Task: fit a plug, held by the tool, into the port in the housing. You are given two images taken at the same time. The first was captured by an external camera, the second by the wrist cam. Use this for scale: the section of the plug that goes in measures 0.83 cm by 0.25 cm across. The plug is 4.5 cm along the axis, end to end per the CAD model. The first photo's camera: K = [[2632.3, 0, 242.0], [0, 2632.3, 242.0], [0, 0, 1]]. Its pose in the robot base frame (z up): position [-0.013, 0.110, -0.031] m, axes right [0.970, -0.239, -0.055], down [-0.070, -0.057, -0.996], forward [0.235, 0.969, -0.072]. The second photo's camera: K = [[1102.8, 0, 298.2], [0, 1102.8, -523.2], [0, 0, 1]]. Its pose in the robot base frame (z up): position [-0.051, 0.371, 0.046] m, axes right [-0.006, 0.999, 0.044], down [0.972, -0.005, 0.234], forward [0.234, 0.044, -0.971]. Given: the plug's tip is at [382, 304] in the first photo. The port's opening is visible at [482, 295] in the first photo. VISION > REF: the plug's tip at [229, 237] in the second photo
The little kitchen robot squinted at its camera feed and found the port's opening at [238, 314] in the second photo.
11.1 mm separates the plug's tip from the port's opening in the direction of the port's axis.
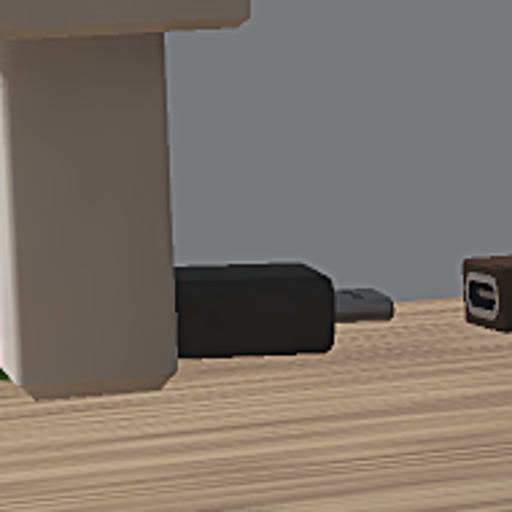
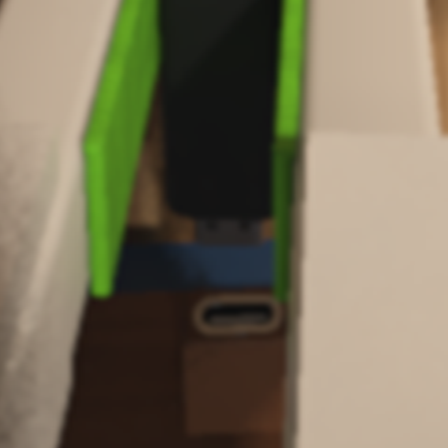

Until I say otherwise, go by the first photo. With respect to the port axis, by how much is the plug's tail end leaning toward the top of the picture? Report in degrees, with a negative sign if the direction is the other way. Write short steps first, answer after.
Leading end at [382, 304]
20 mm back along its center line: [193, 311]
If it were straight, that would be at [193, 319]
The difference has a component of 7.7 px toward the top of the picture
At about 9.91 px/mm, that's 7.7 / 9.91 = 0.8 mm
Its tail end leans asin(0.8 / 20) = 2° that way, so its leading end points toward the bottom of the picture
So: 2
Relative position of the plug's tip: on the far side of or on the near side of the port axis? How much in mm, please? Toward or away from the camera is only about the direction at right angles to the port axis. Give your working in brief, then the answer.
The first photo: leading end at [382, 304], port at [482, 295]
The second photo: leading end at [229, 237], port at [238, 314]
Let g be the gap along the axis, d the offset away from the first photo's camera, and s the offset downward in the first photo
s ≈ 0.1 mm
In the first photo it looks 10.2 mm out along the axis: 0.95 g + 0.32 d = 10.2
In the second photo it looks -0.9 mm across the axis (right is positive): 1.0 d - 0.08 s = -0.9
Solving: g = 11.0 mm, d = -0.9 mm
So: 0.9 mm to the near side
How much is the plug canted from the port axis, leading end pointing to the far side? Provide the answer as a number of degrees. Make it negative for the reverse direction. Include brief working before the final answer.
Leading end at [382, 304]
20 mm back along its center line: [193, 311]
If it were straight, that would be at [193, 319]
The difference has a component of 0.6 px to the near side
At about 2.12 px/mm, that's 0.6 / 2.12 = 0.3 mm
Its tail end leans asin(0.3 / 20) = 1° that way, so its leading end points to the far side
So: 1
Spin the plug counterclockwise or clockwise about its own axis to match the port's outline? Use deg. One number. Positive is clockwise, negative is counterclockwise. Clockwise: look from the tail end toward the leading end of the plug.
-4
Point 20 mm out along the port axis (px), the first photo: [296, 310]
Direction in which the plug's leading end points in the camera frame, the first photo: [0.97, -0.03, 0.25]
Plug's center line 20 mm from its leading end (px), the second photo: [226, 97]
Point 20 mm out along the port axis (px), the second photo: [236, 174]
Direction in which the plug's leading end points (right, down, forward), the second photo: [0.00, 0.96, 0.27]
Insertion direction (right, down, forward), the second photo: [-0.01, 0.97, 0.23]
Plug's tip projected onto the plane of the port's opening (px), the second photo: [230, 314]
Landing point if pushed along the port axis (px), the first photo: [484, 296]
